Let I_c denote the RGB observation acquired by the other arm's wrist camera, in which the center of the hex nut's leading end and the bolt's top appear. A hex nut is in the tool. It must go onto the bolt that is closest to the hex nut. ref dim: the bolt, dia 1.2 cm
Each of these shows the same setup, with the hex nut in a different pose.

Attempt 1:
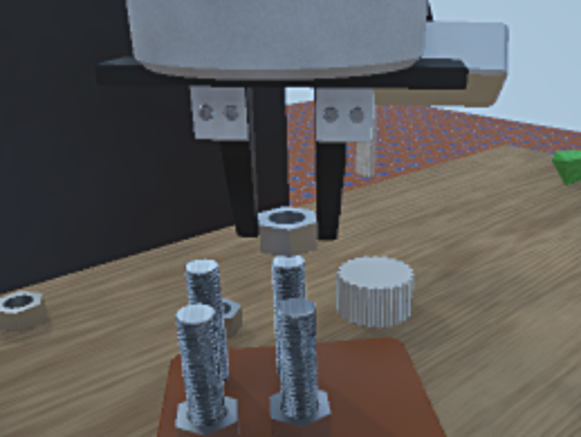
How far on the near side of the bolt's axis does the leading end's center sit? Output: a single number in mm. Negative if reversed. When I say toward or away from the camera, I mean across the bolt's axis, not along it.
0.0
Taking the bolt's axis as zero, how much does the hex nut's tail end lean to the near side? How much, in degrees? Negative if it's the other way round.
0
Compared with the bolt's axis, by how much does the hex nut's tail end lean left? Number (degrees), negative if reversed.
0
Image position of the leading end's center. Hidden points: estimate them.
(287, 245)
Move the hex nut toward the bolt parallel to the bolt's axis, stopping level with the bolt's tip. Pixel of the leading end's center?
(288, 260)

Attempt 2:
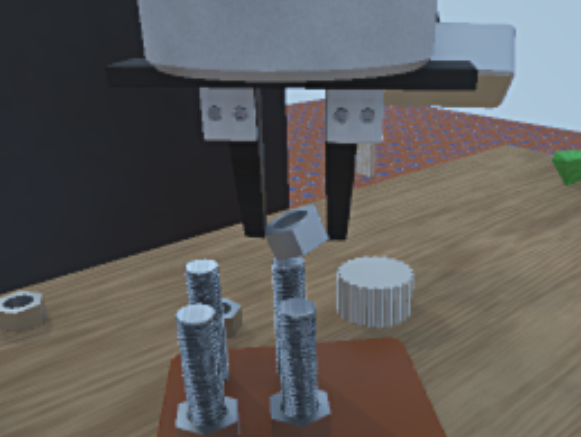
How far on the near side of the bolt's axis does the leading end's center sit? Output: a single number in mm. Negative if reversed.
-0.4
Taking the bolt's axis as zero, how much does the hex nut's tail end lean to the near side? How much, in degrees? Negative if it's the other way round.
-2
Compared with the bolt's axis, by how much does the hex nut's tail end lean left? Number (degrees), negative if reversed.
22
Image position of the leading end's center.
(301, 245)
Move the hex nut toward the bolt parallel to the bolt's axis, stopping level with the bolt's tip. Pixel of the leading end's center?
(302, 260)

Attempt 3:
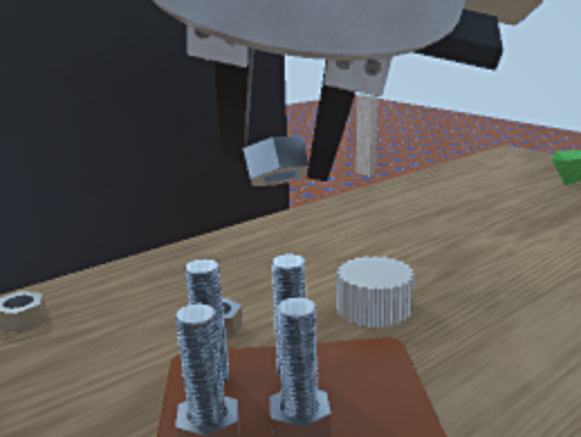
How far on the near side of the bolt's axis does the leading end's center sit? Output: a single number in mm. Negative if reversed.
-0.2
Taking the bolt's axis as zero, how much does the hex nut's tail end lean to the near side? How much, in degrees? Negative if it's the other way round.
-29
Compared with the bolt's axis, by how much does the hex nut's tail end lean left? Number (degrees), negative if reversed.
11
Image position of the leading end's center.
(280, 177)
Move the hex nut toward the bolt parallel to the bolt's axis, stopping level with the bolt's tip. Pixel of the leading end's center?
(283, 260)

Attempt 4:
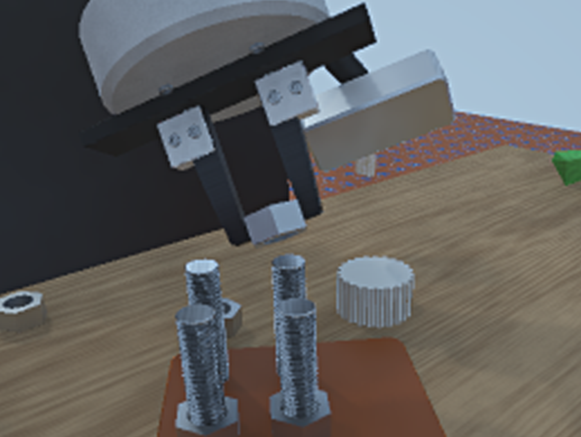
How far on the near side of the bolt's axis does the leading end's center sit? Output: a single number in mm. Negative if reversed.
-3.7
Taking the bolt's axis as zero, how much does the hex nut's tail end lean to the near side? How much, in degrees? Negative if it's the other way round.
-29
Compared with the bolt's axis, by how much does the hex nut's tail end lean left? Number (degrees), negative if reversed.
17
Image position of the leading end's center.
(280, 238)
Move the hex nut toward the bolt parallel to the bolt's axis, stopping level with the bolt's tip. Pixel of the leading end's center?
(281, 256)

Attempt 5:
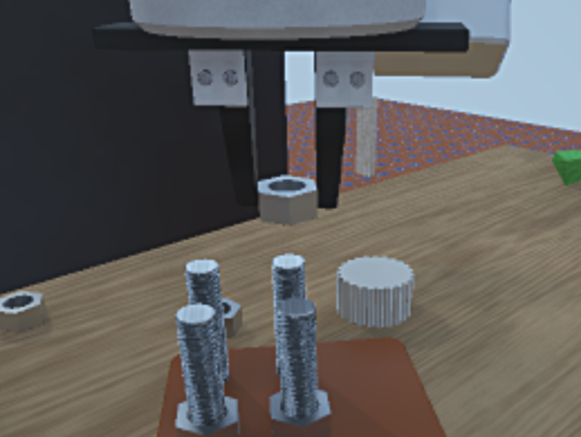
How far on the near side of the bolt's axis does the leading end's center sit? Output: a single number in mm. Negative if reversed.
-4.4
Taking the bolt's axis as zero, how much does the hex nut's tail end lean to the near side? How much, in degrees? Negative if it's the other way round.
1
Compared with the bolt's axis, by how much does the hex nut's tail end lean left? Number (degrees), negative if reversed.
0
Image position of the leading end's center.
(287, 214)
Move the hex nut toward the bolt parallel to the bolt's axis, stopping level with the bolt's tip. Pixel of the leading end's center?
(289, 255)

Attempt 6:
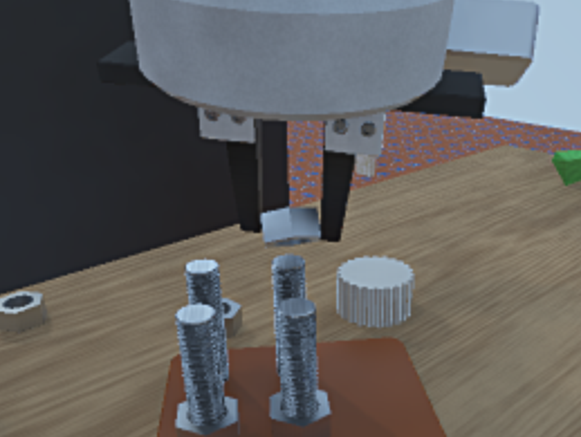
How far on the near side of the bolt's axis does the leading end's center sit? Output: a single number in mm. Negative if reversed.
0.4
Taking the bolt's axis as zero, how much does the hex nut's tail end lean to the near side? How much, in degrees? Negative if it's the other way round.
-31
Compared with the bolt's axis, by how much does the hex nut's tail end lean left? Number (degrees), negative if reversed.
5
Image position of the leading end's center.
(292, 242)
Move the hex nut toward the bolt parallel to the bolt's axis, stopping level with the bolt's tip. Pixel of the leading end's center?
(293, 261)

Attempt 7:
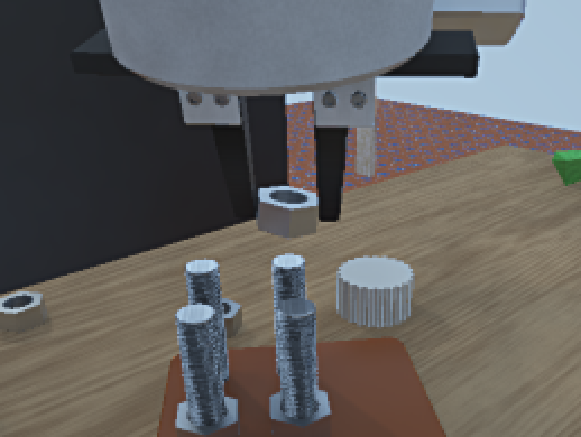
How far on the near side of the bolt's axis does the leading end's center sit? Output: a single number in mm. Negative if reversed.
2.3
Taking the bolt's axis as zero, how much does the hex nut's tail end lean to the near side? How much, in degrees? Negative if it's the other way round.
1
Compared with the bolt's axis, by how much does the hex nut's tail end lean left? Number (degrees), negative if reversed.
-7
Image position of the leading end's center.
(285, 225)
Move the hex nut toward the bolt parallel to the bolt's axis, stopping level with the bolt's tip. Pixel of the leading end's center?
(287, 263)

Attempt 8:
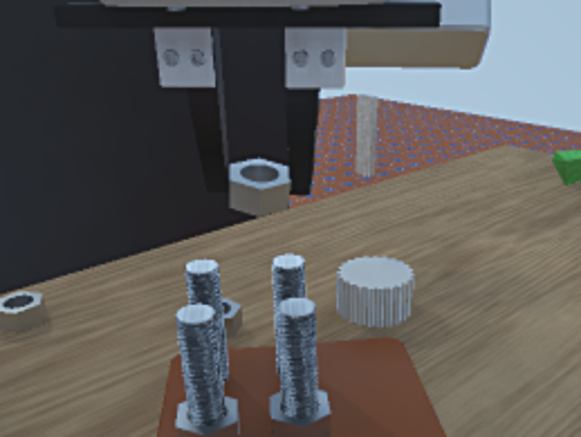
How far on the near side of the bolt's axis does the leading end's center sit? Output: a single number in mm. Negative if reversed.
-1.6
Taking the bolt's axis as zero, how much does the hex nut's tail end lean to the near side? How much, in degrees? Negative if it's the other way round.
10
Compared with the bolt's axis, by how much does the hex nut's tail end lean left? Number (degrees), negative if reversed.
-5
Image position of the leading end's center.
(258, 200)
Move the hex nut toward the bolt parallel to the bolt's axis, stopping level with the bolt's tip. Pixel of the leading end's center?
(262, 260)
